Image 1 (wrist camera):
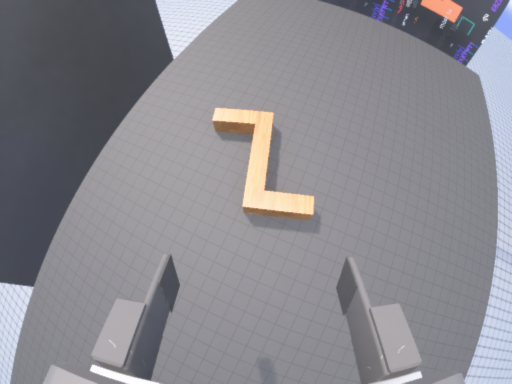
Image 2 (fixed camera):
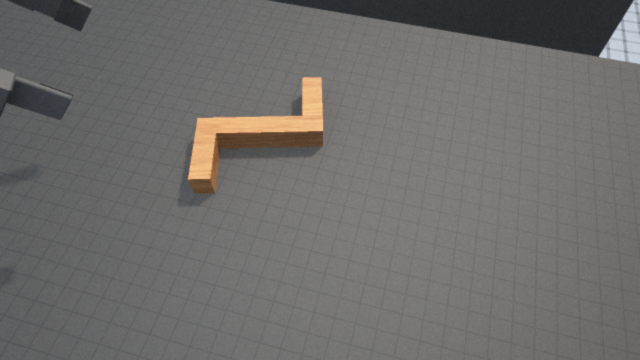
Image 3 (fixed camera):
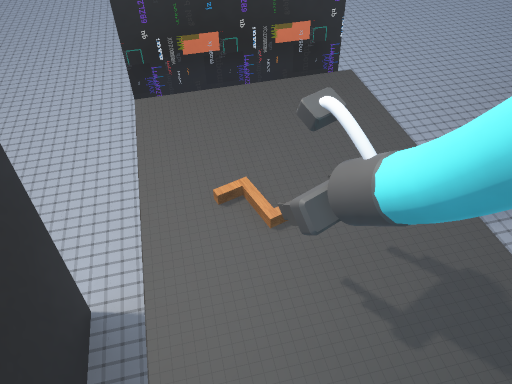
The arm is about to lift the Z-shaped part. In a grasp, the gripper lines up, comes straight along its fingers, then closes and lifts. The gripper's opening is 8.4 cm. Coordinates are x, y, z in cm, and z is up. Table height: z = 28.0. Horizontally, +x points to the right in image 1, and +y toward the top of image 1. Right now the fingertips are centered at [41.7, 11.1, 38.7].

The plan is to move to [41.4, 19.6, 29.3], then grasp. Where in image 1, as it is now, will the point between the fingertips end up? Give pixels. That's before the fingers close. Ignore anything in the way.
[254, 186]

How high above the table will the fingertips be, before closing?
1.3 cm

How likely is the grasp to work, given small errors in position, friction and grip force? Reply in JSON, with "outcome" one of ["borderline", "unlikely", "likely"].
{"outcome": "unlikely"}

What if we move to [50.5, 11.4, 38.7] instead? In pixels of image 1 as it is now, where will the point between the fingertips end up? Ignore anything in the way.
[413, 257]

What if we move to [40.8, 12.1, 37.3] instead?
[241, 257]

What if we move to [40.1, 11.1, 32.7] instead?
[236, 277]

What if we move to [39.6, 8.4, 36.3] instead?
[221, 319]
